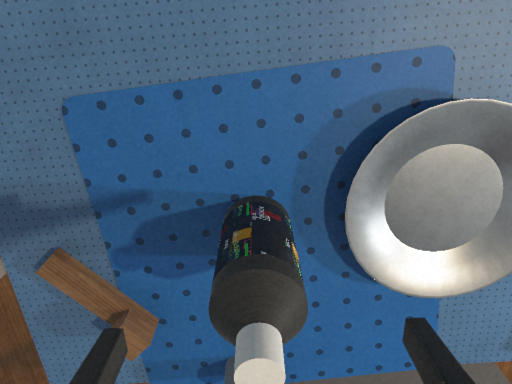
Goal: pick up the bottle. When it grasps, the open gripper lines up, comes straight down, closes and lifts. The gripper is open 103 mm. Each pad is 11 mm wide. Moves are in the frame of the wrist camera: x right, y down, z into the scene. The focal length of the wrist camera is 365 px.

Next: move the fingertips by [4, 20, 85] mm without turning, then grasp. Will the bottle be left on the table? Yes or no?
Yes

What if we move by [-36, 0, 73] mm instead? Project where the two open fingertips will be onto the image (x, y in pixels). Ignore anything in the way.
[108, 287] and [288, 281]

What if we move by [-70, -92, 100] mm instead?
[73, 133] and [232, 127]

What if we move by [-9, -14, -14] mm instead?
[85, 312] and [394, 302]

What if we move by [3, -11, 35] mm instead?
[159, 286] and [379, 278]
